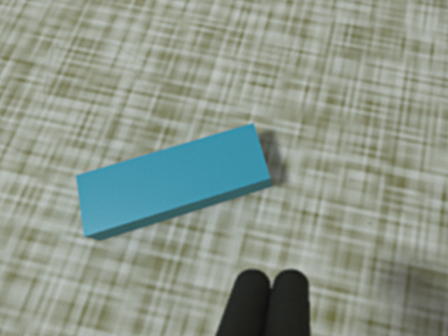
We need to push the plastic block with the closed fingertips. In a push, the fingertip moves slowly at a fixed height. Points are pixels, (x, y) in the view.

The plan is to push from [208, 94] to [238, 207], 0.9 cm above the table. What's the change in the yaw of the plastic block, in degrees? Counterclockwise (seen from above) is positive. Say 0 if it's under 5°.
-50
